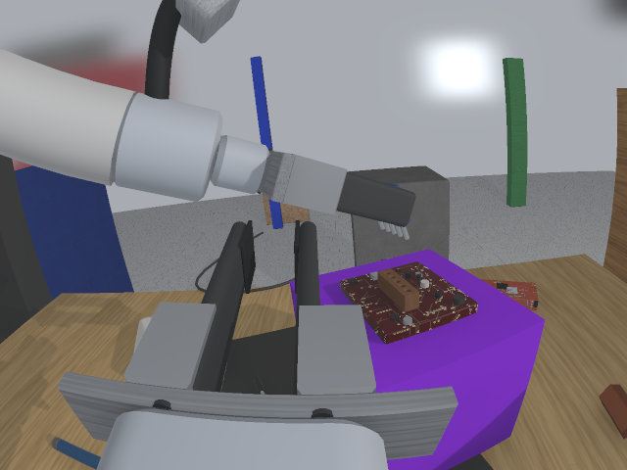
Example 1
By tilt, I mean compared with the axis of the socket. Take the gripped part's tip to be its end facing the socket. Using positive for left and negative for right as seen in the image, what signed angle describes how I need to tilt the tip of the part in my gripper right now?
16°
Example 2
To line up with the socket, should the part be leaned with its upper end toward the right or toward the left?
Its upper end should be leaned toward the right.
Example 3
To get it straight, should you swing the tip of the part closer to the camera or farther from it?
closer
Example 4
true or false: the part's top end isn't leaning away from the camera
true
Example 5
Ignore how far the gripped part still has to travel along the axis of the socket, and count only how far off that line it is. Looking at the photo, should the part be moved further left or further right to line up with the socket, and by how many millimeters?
Further right, 1.1 mm
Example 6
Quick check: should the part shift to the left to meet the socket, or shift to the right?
It should shift to the right.
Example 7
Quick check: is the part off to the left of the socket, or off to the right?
It's off to the left.
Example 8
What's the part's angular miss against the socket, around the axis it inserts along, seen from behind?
5 degrees counterclockwise
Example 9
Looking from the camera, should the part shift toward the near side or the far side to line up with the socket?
Near side
